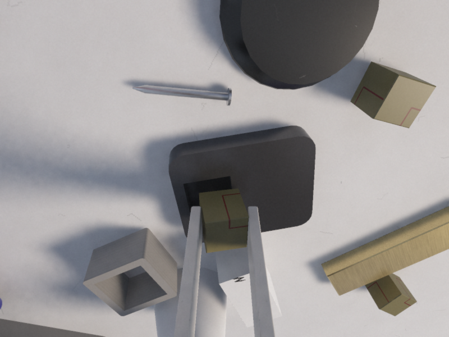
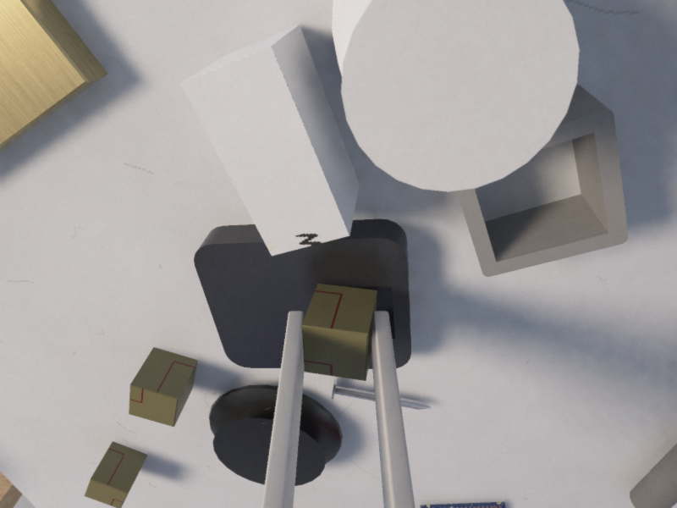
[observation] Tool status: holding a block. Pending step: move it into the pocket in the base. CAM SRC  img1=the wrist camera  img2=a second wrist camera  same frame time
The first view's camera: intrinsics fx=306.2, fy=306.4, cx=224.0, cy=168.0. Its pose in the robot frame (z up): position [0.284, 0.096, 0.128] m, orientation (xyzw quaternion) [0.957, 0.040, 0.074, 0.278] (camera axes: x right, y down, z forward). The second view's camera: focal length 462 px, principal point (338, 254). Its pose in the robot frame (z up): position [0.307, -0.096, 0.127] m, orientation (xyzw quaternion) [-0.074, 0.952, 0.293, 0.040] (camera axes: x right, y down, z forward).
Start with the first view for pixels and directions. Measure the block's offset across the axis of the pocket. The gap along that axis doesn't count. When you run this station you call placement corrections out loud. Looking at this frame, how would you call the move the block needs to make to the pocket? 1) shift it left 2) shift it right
1
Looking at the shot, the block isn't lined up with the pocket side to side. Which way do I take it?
Left
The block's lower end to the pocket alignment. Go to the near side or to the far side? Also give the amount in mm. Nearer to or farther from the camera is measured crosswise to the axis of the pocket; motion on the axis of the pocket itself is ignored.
near side, 4 mm
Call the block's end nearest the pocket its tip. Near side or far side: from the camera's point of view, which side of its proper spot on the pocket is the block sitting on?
Far side
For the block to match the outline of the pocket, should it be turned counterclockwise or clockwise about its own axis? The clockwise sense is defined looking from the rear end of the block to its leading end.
counterclockwise
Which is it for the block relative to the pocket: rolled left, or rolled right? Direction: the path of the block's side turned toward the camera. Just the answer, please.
right
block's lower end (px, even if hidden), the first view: (218, 205)
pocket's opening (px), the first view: (210, 198)
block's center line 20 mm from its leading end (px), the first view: (226, 235)
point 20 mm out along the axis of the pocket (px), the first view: (214, 227)
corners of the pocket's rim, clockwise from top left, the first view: (183, 183), (230, 175), (235, 211), (191, 219)
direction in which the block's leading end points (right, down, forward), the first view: [-0.19, -0.55, 0.82]
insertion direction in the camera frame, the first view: [-0.12, -0.54, 0.83]
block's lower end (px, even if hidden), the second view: (346, 309)
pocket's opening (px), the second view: (359, 313)
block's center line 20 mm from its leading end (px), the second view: (334, 353)
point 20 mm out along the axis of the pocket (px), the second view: (353, 358)
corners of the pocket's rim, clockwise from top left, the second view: (321, 287), (391, 286), (395, 338), (330, 338)
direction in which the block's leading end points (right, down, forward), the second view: [0.19, -0.53, 0.82]
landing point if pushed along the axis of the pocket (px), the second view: (347, 305)
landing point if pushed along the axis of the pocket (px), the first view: (218, 202)
